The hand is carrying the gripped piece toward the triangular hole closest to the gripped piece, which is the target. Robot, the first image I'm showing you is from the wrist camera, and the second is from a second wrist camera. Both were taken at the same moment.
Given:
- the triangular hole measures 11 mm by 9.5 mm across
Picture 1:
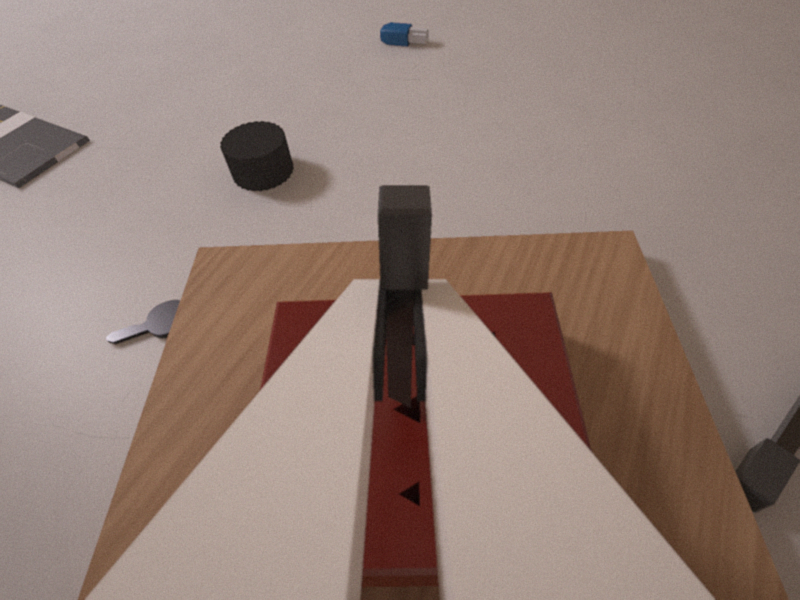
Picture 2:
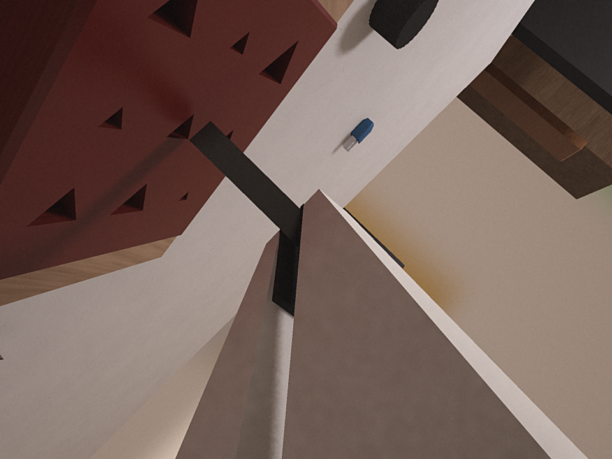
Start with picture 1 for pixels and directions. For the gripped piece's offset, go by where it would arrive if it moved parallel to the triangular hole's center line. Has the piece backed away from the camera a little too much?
Yes
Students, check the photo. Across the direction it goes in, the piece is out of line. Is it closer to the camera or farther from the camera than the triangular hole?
Farther
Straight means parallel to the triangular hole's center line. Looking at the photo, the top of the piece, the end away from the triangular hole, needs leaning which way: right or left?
left
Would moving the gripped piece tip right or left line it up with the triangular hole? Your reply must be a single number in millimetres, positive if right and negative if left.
2.3
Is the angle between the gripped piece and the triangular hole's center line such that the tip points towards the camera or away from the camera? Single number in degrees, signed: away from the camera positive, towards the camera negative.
-8
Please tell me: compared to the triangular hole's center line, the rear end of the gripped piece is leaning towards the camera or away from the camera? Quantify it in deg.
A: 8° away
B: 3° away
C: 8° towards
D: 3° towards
A
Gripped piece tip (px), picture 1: [403, 396]
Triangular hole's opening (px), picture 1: [410, 408]
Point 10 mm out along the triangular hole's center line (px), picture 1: [409, 395]
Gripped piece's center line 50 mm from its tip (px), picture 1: [403, 288]
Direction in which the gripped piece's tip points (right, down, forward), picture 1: [0.00, 0.72, 0.69]
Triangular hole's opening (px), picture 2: [182, 130]
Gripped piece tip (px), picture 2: [200, 133]
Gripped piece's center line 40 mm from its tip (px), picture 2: [293, 223]
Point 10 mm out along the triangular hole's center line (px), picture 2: [204, 152]
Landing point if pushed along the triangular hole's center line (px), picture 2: [192, 124]
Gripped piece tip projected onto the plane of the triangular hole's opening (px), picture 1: [403, 402]
